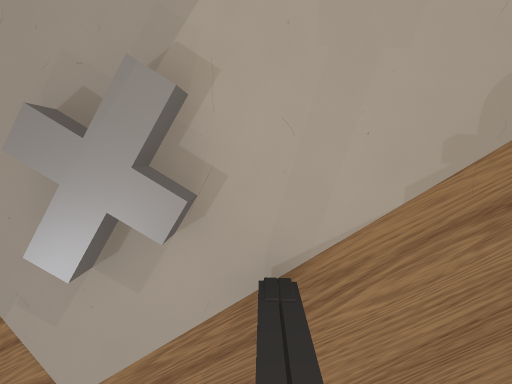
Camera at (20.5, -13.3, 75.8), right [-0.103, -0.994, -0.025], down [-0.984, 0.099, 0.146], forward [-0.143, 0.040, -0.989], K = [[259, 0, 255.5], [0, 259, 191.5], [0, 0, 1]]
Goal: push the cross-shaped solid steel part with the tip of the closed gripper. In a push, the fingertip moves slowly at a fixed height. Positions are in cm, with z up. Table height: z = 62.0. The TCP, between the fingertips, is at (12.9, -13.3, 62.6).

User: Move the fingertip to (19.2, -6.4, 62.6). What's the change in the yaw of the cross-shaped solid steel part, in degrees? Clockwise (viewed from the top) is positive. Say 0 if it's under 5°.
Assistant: 0
